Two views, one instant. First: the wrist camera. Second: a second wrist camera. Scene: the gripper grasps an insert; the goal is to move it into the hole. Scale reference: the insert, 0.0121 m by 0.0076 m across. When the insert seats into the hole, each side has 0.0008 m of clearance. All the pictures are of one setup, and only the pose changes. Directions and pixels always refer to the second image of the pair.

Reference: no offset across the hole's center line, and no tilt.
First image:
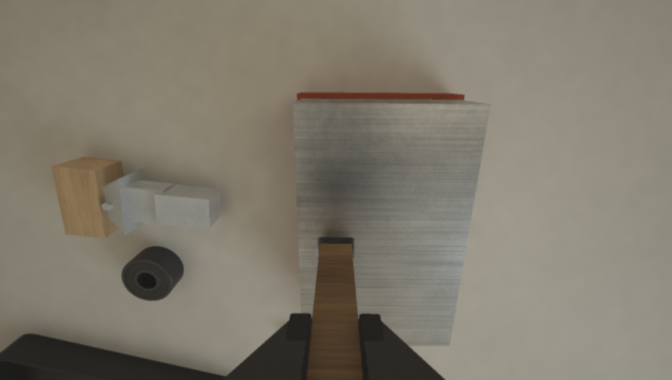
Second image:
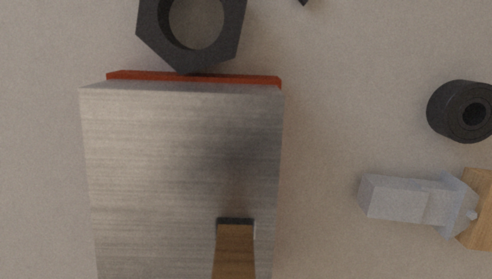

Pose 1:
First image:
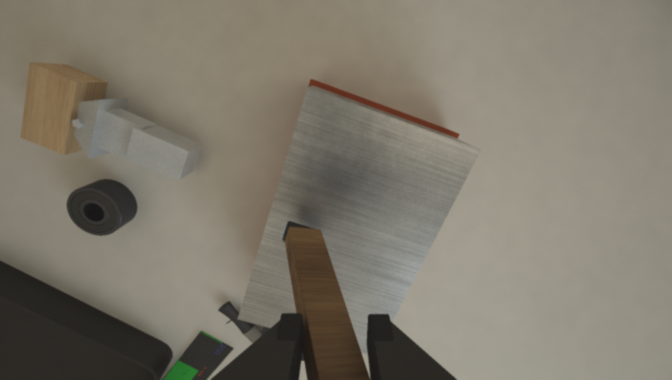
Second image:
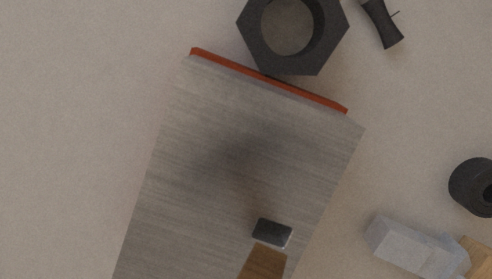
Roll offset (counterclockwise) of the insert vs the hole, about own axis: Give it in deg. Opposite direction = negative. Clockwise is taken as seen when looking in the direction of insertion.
3

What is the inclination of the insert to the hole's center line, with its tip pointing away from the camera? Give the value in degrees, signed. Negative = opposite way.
15

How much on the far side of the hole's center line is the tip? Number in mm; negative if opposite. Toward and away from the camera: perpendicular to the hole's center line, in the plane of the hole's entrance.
4

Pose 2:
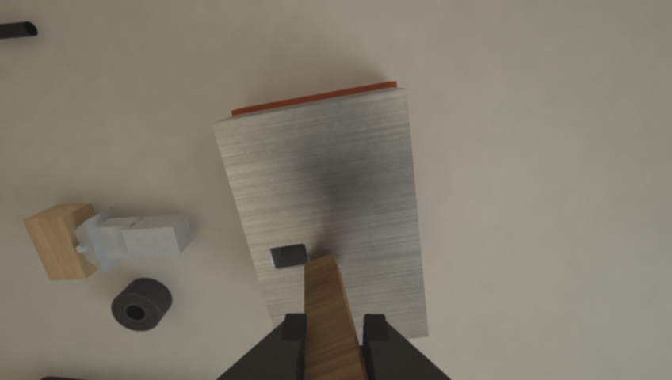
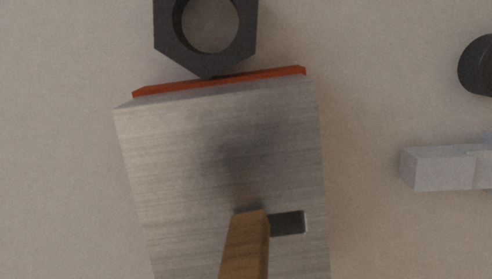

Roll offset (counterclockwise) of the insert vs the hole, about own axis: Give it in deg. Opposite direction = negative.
10

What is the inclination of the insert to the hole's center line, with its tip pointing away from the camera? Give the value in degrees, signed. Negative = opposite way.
-7

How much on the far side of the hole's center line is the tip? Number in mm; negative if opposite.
-5

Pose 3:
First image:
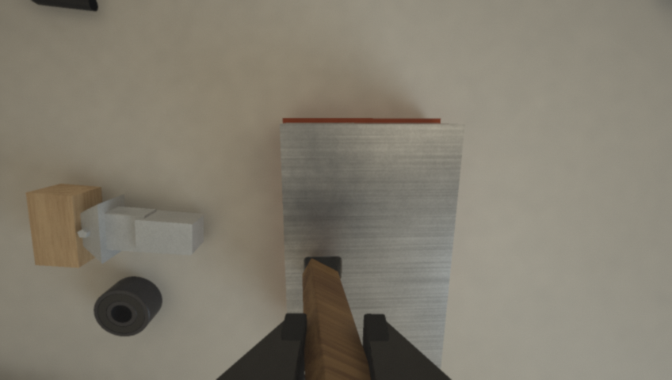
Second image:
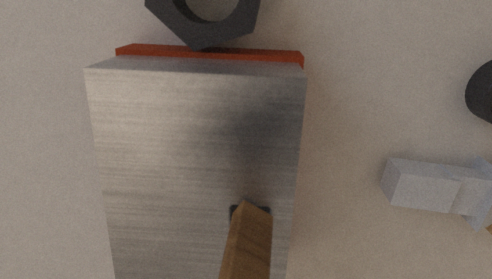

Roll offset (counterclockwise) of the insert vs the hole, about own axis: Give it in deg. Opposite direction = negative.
-30

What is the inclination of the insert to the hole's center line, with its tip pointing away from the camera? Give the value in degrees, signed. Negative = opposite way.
-7

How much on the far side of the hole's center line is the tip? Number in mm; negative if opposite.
-2

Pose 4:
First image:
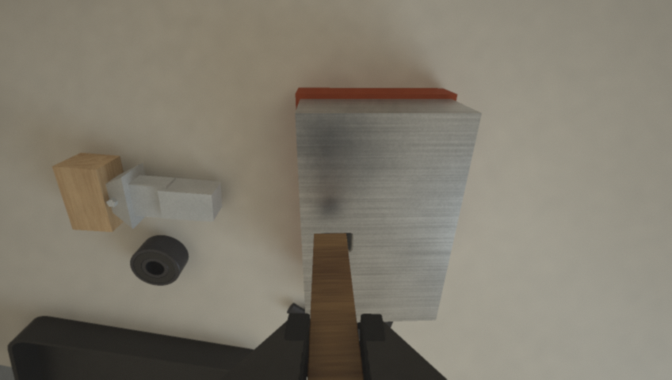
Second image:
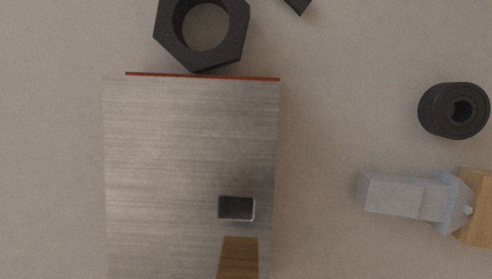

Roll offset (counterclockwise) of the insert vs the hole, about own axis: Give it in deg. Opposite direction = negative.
0

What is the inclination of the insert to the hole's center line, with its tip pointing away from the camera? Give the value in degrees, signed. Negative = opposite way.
0

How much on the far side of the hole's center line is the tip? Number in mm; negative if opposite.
9
